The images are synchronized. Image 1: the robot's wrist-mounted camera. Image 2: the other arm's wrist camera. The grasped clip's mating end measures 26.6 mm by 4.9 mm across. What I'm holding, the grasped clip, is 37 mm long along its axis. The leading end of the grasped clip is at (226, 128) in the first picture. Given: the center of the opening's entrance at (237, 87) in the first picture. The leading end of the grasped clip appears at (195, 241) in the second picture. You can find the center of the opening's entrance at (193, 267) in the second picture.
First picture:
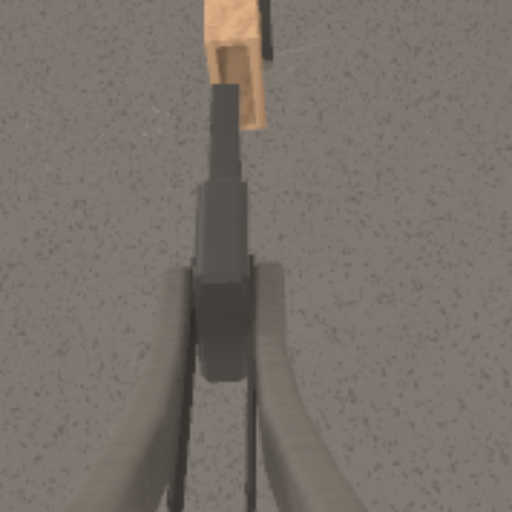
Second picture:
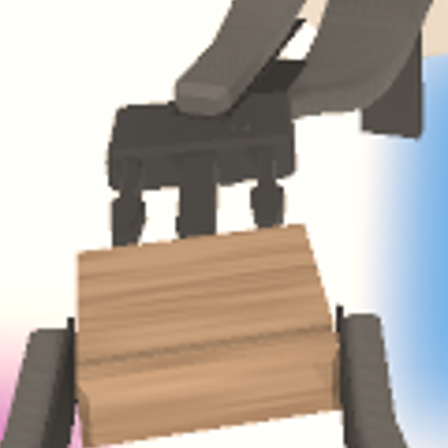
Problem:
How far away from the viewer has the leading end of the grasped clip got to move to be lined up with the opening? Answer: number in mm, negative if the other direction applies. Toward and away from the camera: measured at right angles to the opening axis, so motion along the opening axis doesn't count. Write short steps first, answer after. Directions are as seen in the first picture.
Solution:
The first picture: leading end at (226, 128), opening at (237, 87)
The second picture: leading end at (195, 241), opening at (193, 267)
Let g be the gap along the axis, d the offset away from the first picture's camera, and s the offset to the right in the first picture
s ≈ -2.0 mm
In the first picture it looks 6.9 mm out along the axis: 0.85 g + 0.53 d = 6.9
In the second picture it looks 0.8 mm across the axis (right is positive): -1.0 d + 0.02 s = 0.8
Solving: g = 8.6 mm, d = -0.8 mm
Final answer: 0.8
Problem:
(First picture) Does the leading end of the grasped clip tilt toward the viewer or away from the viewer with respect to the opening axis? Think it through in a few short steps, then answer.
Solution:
Leading end at (226, 128)
30 mm back along its center line: (223, 290)
If it were straight, that would be at (230, 302)
The difference has a component of 10.4 px toward the viewer
At about 2.56 px/mm, that's 10.4 / 2.56 = 4.1 mm
Its rear end leans asin(4.1 / 30) = 8° that way, so its leading end points away from the viewer
Final answer: Away
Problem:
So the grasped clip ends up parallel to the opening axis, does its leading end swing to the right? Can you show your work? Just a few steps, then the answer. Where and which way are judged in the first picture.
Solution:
Leading end at (226, 128)
30 mm back along its center line: (223, 290)
If it were straight, that would be at (230, 302)
The difference has a component of 6.2 px to the left
At about 6.43 px/mm, that's 6.2 / 6.43 = 1.0 mm
Its rear end leans asin(1.0 / 30) = 2° that way, so its leading end points to the right
Final answer: No
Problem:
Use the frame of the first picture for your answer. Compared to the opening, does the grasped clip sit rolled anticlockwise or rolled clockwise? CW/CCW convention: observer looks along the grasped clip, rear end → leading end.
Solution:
Clockwise
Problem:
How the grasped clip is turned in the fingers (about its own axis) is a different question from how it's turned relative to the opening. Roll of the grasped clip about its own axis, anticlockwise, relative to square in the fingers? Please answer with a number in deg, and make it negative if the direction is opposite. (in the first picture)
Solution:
-2
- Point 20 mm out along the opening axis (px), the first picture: (240, 190)
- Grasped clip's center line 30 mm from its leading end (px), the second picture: (203, 136)
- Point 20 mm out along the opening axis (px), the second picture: (181, 186)
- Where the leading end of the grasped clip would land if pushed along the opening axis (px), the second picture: (201, 278)
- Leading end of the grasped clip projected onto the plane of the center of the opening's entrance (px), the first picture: (226, 85)
